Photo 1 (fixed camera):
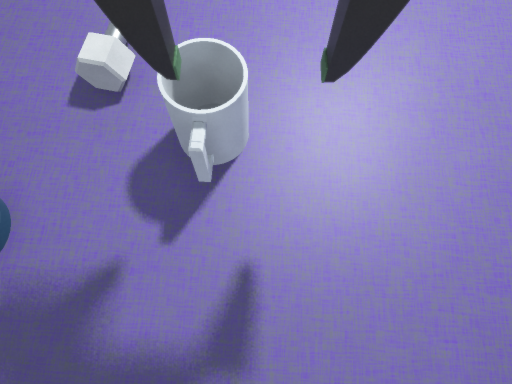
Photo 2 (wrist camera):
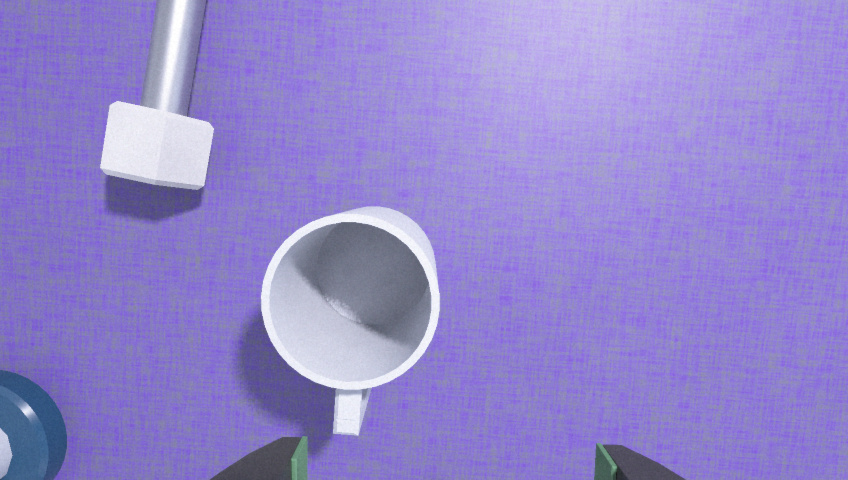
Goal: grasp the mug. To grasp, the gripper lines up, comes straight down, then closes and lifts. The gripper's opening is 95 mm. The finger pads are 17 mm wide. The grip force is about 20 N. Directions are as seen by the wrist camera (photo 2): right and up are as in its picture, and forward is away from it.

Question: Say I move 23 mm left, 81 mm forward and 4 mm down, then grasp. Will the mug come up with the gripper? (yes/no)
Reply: yes

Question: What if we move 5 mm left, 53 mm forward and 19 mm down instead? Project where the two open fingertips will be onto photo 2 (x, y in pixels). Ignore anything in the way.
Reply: [323, 453] and [543, 459]
